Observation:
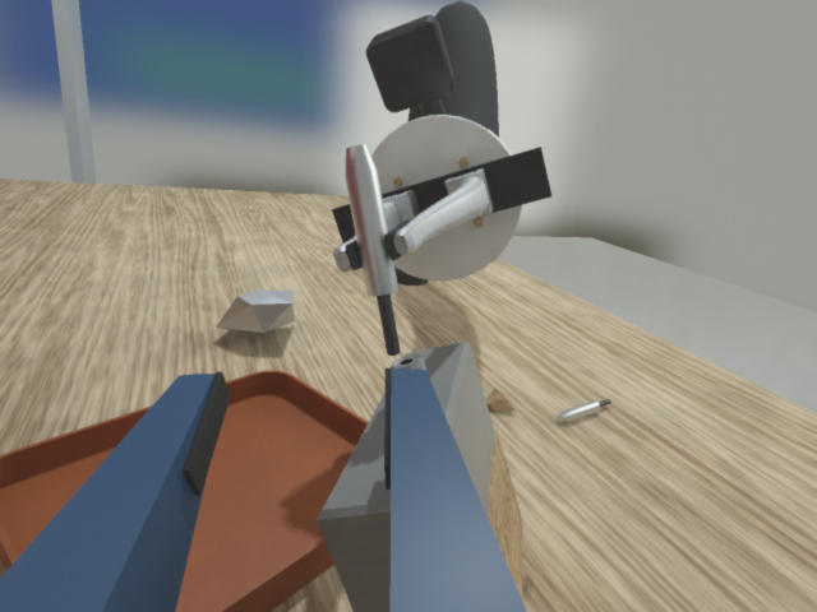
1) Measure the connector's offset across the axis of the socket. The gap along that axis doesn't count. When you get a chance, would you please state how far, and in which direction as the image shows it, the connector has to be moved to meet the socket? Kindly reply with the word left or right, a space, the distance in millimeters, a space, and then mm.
right 2.8 mm
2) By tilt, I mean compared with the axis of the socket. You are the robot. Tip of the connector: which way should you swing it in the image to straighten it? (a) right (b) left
a
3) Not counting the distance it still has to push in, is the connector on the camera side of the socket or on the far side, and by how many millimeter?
On the camera side, 8.9 mm.
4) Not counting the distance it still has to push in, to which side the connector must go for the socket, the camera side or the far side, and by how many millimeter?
To the far side, 8.9 mm.
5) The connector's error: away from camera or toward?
Toward the camera.
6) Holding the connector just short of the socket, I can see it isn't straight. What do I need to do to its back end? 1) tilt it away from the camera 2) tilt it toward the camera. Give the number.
2
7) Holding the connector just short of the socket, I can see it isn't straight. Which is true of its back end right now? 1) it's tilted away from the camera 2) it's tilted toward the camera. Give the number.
1
